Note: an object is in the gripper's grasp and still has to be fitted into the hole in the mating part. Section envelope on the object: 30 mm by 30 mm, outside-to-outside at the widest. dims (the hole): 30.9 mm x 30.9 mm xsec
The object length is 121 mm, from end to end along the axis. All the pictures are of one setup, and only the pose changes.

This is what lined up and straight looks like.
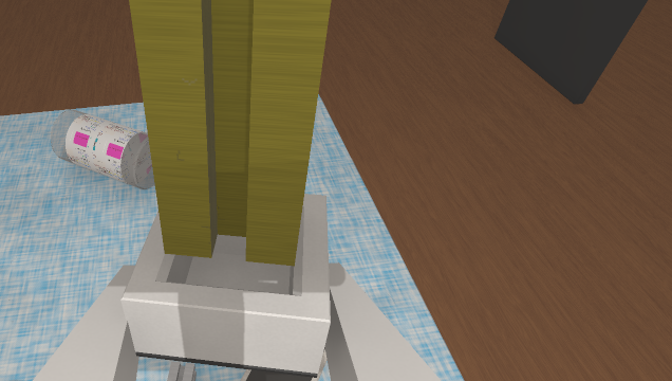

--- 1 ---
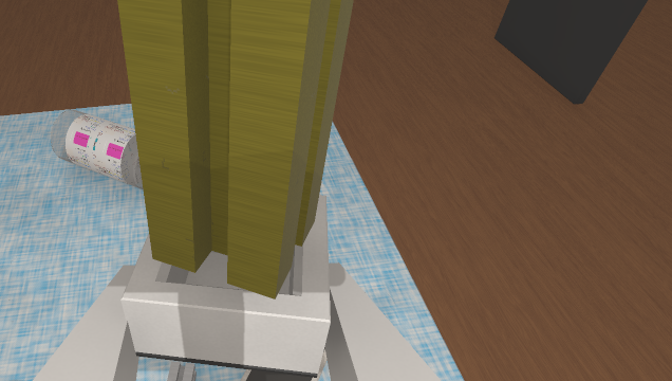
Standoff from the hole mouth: 6.0 mm

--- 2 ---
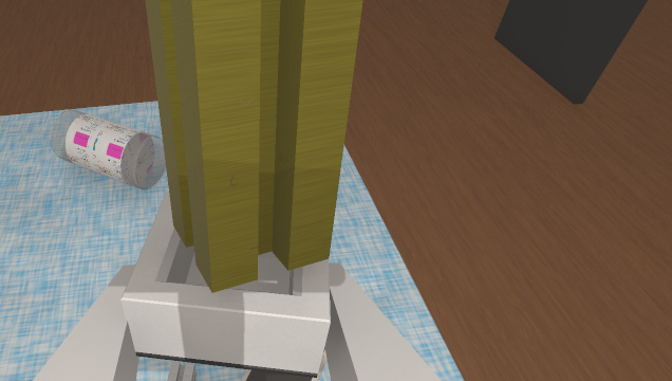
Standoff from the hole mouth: 2.1 mm

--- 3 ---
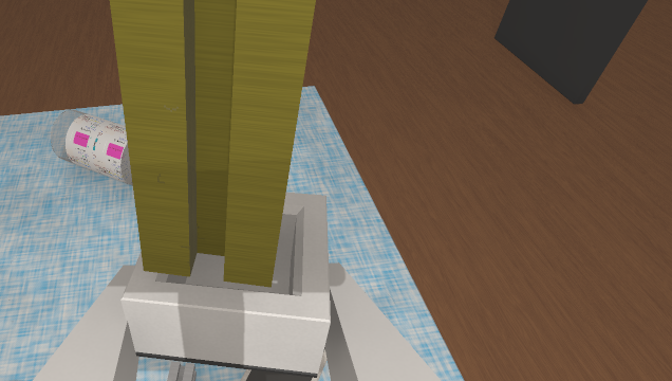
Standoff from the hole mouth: 2.6 mm

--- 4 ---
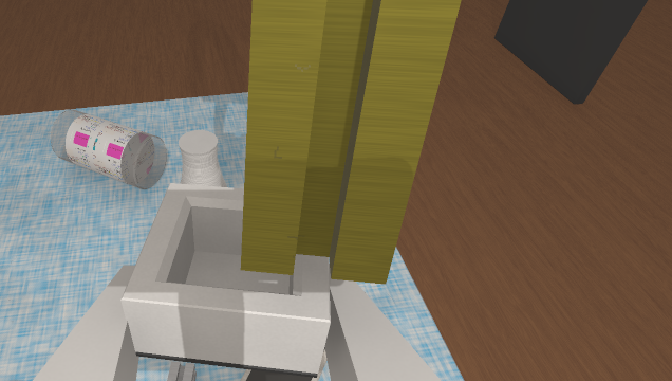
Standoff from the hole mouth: 7.8 mm

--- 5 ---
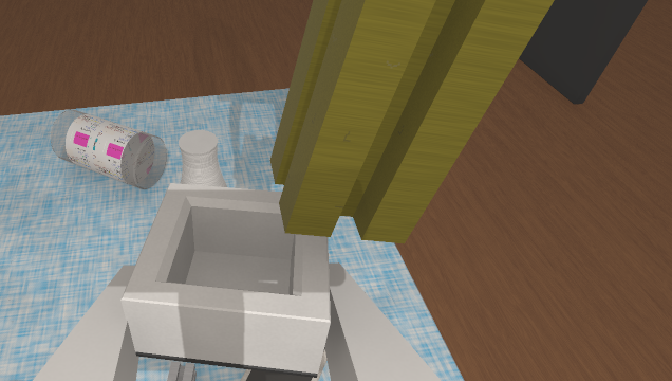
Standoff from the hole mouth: 8.6 mm

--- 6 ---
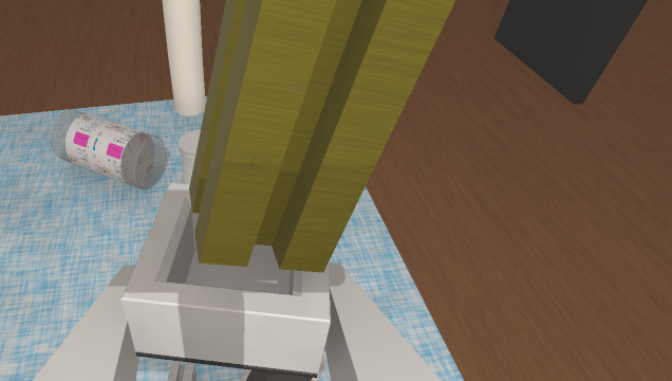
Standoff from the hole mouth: 5.4 mm

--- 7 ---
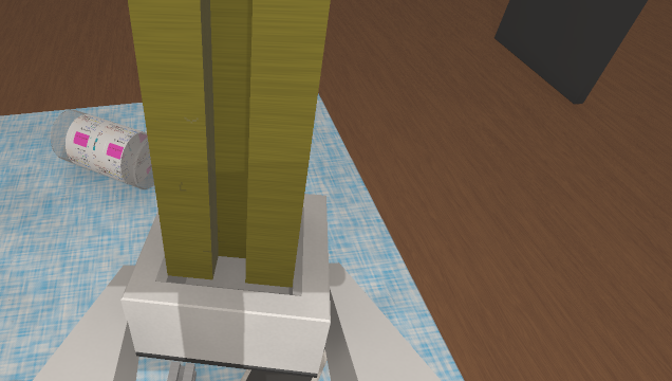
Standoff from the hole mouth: 0.3 mm
